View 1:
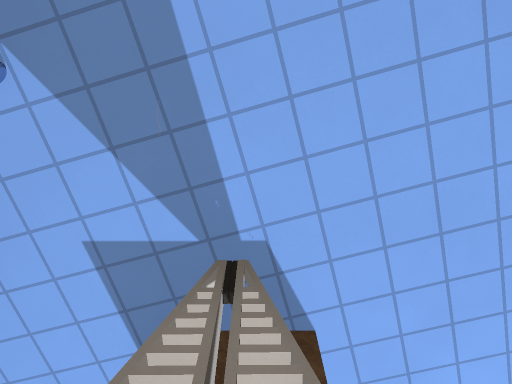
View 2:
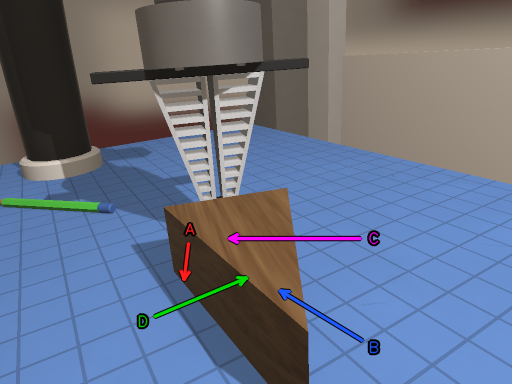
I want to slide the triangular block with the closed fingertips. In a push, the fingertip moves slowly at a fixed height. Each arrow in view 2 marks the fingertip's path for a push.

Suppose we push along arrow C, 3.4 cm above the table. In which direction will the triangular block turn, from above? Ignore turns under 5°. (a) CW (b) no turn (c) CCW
b
